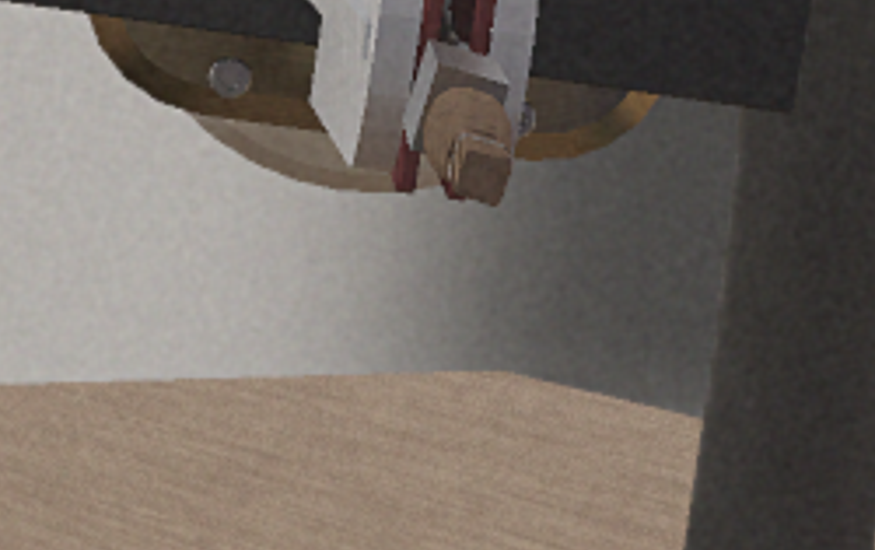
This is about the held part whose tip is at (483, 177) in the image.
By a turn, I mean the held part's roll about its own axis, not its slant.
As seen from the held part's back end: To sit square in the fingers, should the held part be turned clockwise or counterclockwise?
clockwise
